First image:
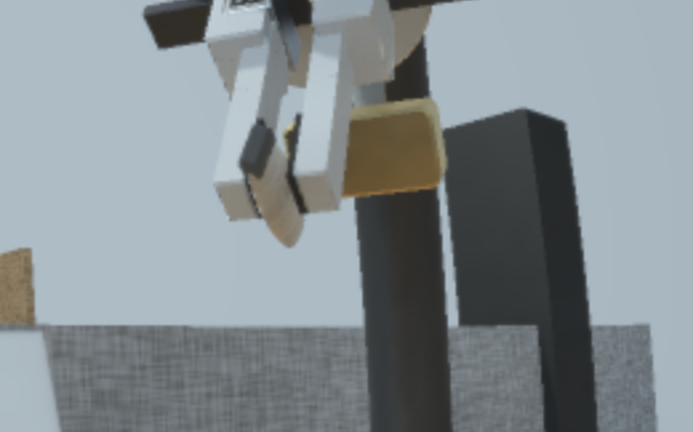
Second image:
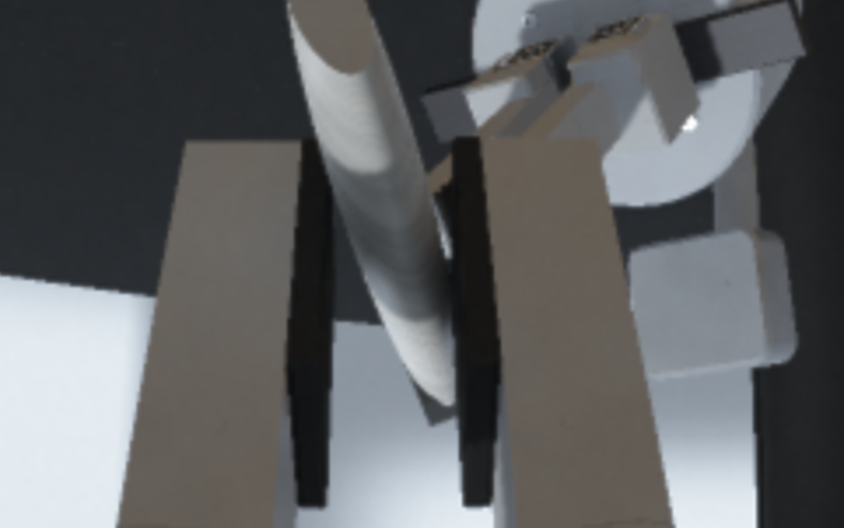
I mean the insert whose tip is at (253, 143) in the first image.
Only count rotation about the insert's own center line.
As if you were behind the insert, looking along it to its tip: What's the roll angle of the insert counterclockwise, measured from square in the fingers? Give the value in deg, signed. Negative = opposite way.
20.0
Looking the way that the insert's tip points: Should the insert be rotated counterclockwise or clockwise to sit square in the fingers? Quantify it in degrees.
clockwise, 20.0°
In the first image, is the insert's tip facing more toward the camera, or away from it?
toward
